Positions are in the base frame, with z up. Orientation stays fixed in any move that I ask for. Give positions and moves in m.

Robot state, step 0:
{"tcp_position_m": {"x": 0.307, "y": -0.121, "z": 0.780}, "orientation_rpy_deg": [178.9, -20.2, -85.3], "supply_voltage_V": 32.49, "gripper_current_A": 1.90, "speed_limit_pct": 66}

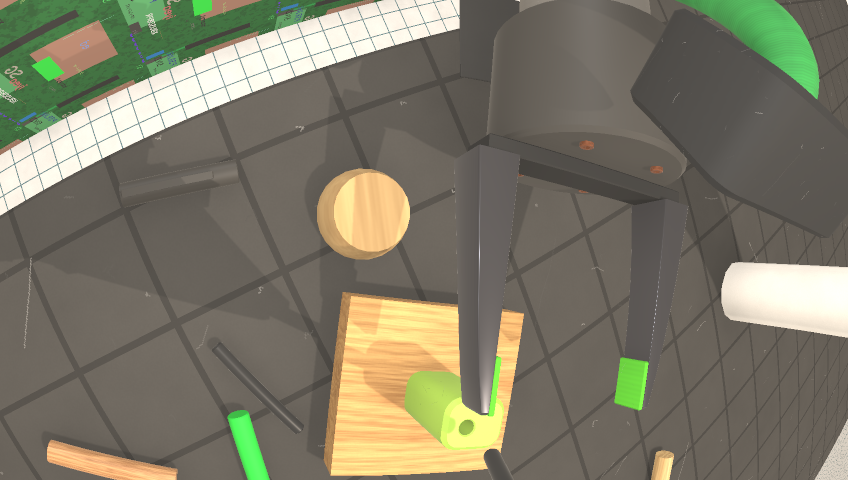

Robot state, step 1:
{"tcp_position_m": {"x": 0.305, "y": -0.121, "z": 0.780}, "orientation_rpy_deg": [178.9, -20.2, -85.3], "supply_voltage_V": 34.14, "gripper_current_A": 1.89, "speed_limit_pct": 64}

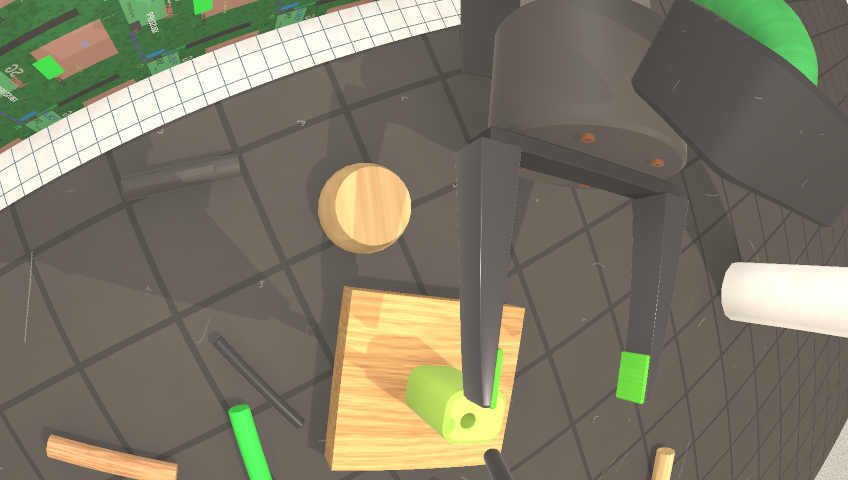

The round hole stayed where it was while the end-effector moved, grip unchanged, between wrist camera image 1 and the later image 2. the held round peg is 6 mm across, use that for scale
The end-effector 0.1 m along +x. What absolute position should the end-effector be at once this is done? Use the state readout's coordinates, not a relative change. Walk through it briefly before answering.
Now at {"x": 0.305, "y": -0.121, "z": 0.780}
Move by {"x": 0.100, "y": 0.000, "z": 0.000}
x: 0.305 + 0.100 = 0.405
y: -0.121 + 0.000 = -0.121
z: 0.780 + 0.000 = 0.780
So: {"x": 0.405, "y": -0.121, "z": 0.780}
